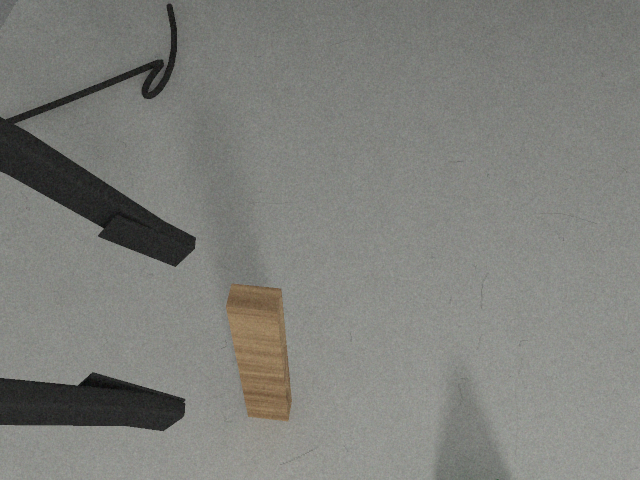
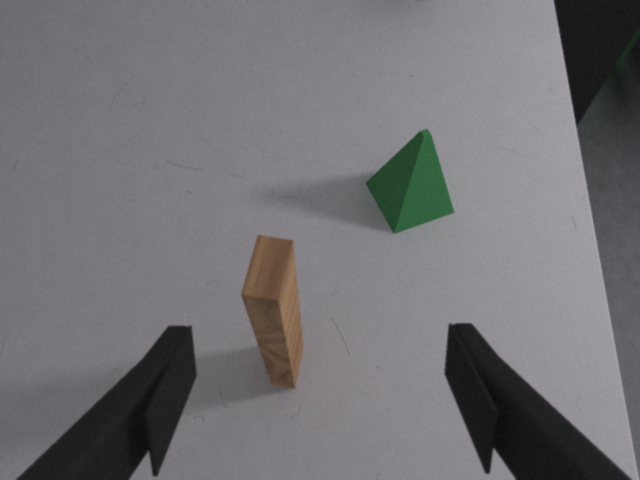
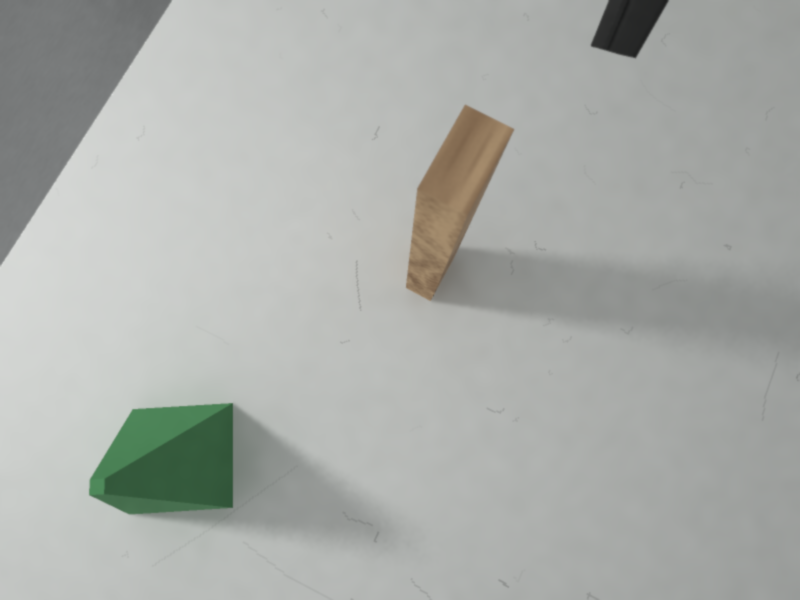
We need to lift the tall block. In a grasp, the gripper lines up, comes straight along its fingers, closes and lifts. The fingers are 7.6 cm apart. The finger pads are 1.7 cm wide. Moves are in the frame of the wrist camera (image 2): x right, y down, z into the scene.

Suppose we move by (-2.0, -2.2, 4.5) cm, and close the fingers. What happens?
It's held firmly, and lifts cleanly.

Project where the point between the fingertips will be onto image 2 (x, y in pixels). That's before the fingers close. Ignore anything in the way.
(268, 268)

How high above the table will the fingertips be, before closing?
9.5 cm

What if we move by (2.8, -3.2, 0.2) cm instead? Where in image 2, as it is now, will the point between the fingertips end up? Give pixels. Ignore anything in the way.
(412, 244)

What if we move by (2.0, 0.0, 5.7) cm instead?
(368, 319)

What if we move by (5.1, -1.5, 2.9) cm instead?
(460, 290)

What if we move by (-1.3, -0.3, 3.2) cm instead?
(285, 322)

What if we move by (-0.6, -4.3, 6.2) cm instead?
(306, 215)

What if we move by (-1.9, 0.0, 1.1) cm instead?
(262, 342)

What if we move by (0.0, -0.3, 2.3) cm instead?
(320, 327)

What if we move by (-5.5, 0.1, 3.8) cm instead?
(176, 330)
